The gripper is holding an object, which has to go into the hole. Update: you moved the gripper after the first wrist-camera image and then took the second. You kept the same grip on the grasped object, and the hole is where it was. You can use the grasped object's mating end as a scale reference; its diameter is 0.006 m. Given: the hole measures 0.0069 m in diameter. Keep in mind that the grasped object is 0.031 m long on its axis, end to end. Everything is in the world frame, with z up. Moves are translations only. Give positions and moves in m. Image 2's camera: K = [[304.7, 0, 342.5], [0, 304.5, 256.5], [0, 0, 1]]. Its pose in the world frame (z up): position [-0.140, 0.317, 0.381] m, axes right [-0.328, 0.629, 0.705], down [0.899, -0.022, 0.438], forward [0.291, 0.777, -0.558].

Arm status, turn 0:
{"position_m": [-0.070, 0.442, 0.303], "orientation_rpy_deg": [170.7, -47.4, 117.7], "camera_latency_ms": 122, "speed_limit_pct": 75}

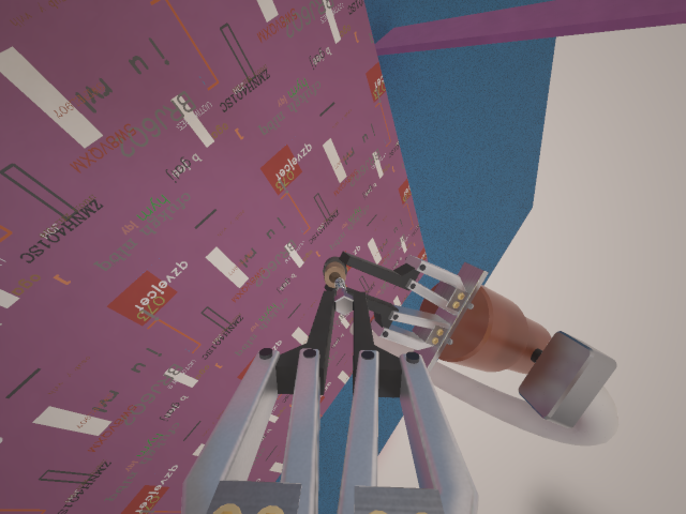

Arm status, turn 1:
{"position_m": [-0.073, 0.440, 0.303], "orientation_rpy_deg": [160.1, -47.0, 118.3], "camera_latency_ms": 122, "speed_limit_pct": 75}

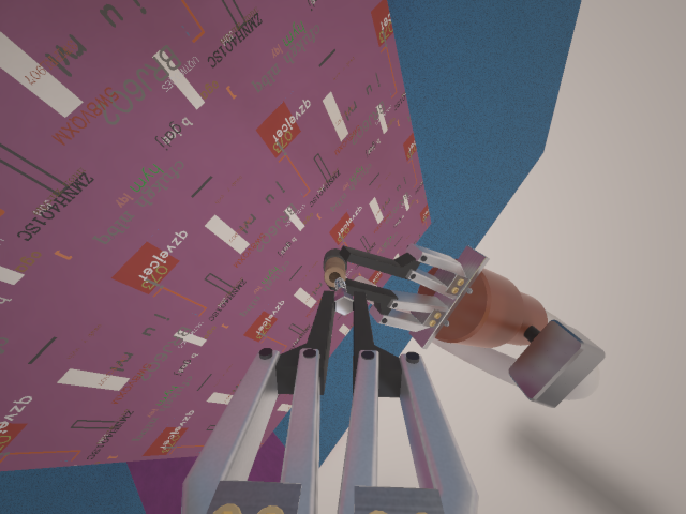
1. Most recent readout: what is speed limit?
75%
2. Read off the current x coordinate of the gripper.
-0.073
